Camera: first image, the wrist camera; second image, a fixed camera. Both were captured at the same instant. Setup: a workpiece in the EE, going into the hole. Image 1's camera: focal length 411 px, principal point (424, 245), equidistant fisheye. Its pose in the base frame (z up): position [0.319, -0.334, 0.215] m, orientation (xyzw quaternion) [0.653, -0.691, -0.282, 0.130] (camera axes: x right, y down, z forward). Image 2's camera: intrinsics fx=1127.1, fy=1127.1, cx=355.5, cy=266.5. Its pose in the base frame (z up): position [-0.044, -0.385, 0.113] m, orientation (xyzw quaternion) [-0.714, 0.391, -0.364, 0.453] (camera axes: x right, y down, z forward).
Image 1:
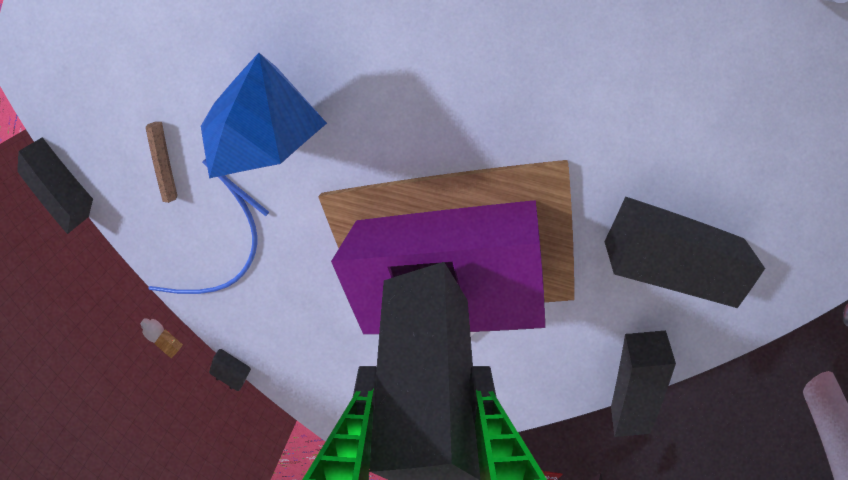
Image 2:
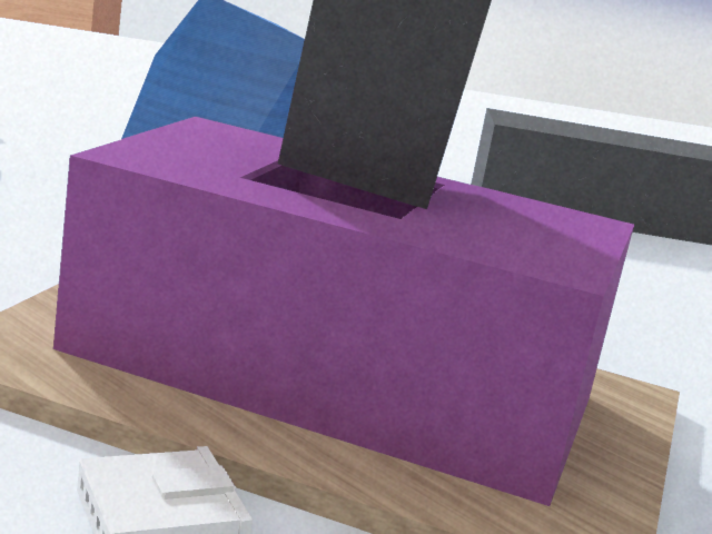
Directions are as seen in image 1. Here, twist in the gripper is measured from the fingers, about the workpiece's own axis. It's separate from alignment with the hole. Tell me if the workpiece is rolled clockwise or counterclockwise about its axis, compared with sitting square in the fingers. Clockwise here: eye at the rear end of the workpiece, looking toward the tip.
Counterclockwise
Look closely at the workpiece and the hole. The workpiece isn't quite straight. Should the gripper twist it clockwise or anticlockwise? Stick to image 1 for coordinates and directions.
clockwise
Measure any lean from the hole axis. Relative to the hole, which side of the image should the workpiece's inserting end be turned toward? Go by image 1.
Right
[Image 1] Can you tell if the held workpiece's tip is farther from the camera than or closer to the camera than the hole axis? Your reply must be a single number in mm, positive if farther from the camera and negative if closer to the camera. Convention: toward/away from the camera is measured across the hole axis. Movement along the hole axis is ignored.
-5.3
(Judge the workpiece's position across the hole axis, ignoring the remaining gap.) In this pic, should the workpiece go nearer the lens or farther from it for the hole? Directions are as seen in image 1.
Farther
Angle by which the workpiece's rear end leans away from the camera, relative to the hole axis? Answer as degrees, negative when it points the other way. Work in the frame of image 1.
7.5
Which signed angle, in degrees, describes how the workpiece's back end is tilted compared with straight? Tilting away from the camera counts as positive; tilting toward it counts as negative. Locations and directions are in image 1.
+7.5°
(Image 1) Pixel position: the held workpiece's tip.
(426, 290)
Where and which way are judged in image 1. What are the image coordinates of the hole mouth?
(427, 290)
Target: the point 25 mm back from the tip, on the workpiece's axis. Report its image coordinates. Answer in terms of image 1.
(427, 330)
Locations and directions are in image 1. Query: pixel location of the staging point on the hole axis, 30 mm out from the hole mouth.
(416, 330)
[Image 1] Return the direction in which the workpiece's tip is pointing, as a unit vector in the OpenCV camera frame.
[0.00, -0.70, 0.72]
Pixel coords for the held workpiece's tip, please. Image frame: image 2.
(366, 153)
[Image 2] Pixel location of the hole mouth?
(347, 181)
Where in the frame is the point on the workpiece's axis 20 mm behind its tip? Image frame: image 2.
(388, 72)
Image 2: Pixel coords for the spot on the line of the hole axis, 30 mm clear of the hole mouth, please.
(370, 46)
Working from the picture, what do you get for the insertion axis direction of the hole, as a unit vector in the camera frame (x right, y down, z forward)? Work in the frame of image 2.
[-0.16, 0.93, 0.32]
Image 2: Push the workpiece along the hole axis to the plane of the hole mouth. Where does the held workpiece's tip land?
(362, 179)
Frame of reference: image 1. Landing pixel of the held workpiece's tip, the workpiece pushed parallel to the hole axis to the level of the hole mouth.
(428, 283)
